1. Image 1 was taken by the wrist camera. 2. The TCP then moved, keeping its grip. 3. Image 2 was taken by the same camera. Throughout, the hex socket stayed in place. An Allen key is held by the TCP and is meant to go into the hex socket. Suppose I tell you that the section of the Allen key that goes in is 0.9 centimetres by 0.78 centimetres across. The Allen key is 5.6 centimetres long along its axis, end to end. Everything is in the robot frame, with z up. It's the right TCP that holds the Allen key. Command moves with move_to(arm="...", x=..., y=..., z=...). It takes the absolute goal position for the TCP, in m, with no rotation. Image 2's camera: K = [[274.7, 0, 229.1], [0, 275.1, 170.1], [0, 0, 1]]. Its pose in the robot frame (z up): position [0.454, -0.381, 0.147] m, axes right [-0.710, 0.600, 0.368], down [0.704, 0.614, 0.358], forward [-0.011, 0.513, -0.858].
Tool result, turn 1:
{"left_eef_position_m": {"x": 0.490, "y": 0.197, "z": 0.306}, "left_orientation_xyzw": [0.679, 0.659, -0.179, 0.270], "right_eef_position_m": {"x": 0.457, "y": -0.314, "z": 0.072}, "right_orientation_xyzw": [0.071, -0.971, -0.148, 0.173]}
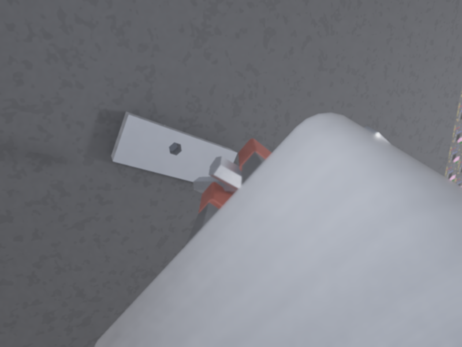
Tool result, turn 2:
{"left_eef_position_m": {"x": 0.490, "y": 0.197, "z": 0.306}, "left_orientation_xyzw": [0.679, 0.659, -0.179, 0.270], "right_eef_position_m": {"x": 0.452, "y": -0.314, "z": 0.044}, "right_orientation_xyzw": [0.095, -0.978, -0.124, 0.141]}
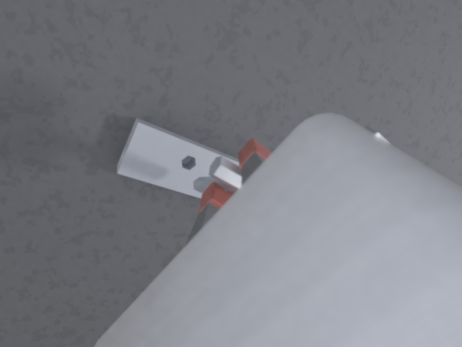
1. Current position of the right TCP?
{"x": 0.452, "y": -0.314, "z": 0.044}

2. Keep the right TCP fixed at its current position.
move_to(arm="right", x=0.452, y=-0.314, z=0.044)
